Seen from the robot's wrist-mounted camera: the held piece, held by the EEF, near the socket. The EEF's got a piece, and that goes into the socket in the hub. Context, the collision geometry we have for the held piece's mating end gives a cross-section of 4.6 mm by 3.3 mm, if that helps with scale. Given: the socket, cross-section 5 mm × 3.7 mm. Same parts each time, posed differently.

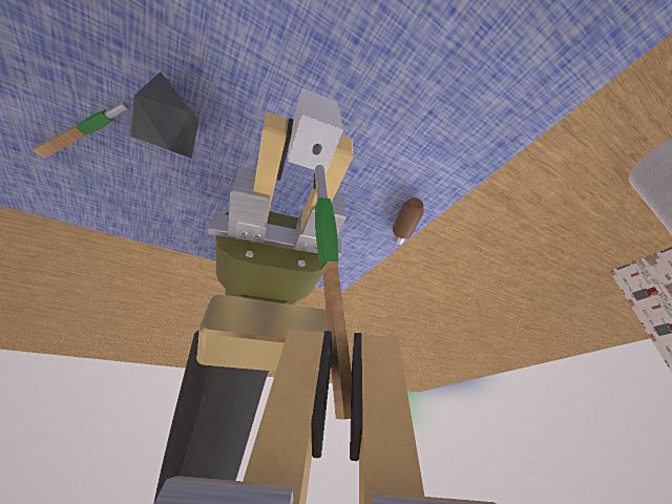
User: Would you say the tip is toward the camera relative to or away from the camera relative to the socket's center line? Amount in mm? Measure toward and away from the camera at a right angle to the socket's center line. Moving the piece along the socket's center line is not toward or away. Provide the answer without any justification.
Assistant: away, 1.7 mm
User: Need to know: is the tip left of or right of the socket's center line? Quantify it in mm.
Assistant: right, 0.3 mm
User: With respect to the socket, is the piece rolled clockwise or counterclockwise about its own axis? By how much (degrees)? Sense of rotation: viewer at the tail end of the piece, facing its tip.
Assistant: counterclockwise, 4 degrees
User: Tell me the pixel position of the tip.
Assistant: [319, 168]
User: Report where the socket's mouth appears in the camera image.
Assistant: [317, 149]

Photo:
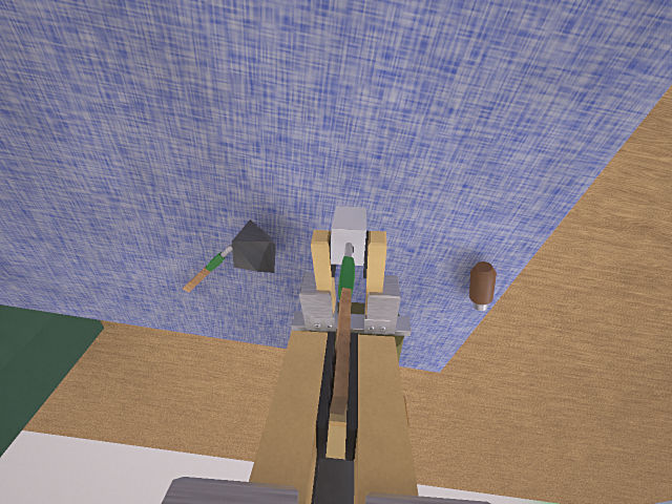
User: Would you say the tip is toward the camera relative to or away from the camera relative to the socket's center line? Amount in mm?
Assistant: toward, 2.5 mm
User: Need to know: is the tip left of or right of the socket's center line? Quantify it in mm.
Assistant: left, 0.9 mm
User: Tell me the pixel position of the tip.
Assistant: [348, 246]
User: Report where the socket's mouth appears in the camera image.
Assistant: [350, 249]

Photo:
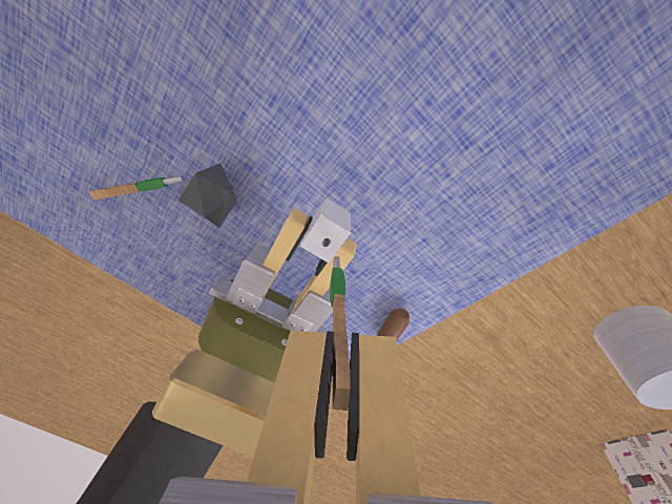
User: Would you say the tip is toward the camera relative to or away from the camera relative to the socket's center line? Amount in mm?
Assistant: away, 7.4 mm
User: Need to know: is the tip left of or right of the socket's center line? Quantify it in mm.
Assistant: right, 6.2 mm
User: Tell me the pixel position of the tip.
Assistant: [336, 260]
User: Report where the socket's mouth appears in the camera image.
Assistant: [326, 242]

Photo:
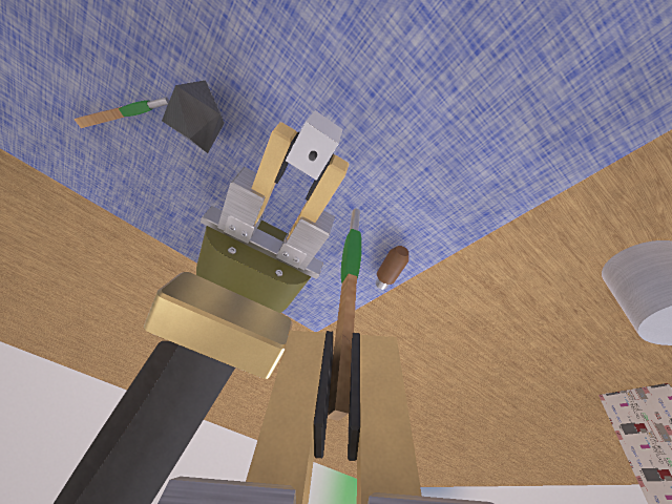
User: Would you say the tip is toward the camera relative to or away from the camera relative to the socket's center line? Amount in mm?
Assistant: away, 14.4 mm
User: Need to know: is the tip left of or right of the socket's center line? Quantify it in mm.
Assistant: right, 24.7 mm
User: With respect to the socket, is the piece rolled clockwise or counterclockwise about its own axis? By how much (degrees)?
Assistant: counterclockwise, 10 degrees
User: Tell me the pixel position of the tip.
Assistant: [355, 212]
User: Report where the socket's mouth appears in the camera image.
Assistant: [312, 155]

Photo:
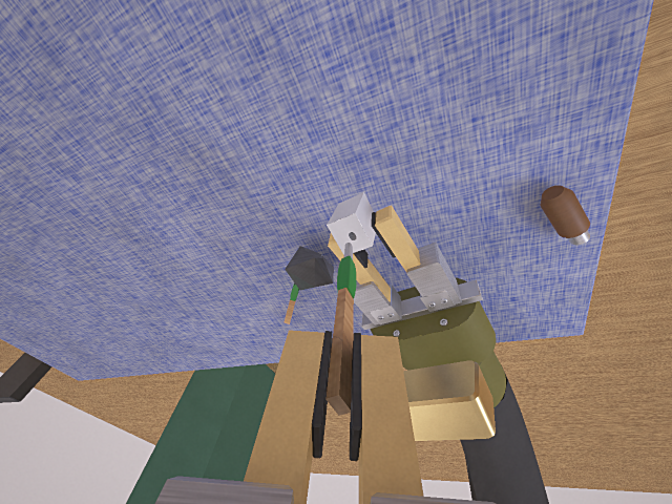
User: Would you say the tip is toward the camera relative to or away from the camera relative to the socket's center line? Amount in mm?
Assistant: away, 0.1 mm
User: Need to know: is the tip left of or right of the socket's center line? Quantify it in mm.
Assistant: right, 0.1 mm
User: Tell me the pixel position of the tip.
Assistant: [349, 246]
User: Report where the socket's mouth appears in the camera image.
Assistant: [352, 236]

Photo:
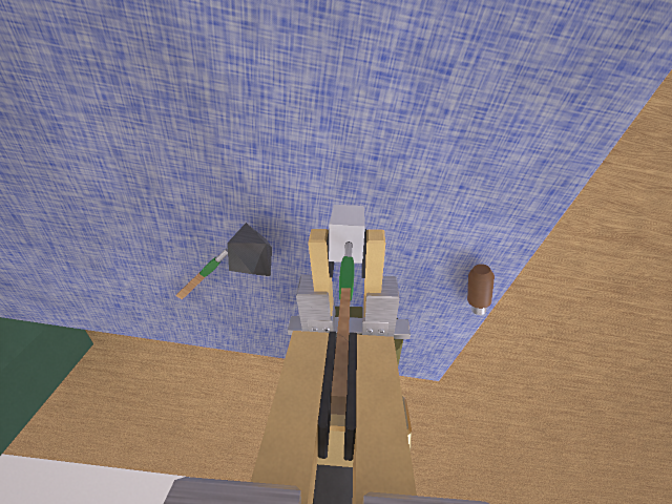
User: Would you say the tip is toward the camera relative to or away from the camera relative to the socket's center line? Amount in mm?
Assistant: 0.0 mm
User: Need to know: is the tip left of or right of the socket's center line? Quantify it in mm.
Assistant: 0.0 mm
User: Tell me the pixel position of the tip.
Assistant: [348, 246]
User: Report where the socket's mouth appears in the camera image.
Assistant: [348, 246]
